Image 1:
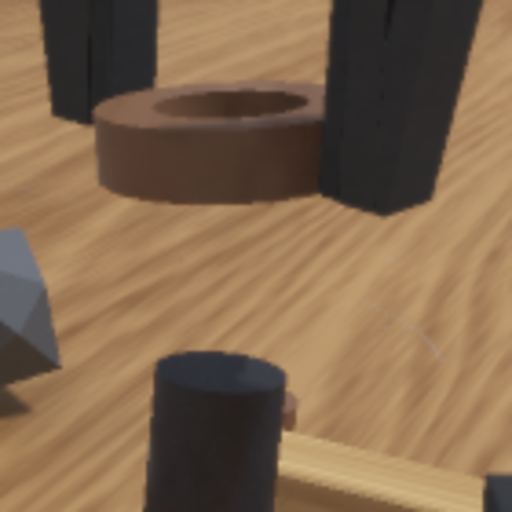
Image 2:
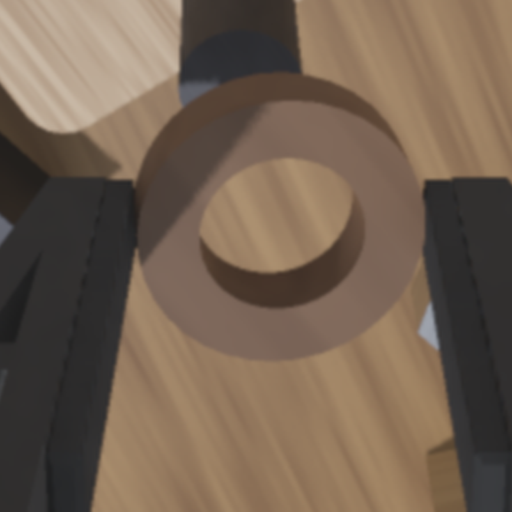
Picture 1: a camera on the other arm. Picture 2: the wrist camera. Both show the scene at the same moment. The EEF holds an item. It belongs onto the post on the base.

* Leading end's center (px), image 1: [232, 175]
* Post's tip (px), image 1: [221, 371]
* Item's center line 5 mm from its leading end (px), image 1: [230, 115]
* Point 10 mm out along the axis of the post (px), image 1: [231, 255]
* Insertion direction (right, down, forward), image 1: [-0.08, 0.96, 0.28]
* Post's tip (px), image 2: [240, 86]
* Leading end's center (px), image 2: [272, 200]
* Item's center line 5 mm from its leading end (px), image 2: [281, 229]
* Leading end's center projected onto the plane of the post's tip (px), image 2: [267, 107]
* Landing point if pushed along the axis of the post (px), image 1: [216, 359]
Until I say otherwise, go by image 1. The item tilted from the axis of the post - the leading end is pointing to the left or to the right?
Right
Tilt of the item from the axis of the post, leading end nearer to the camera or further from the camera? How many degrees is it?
0 degrees
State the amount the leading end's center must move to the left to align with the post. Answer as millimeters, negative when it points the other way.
-0.5
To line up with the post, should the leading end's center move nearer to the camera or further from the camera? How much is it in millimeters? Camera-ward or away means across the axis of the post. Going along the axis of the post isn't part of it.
3.1 mm nearer
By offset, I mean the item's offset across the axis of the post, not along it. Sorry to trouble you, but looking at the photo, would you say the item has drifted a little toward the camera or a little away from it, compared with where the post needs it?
away
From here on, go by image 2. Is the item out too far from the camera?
Yes
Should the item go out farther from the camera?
No
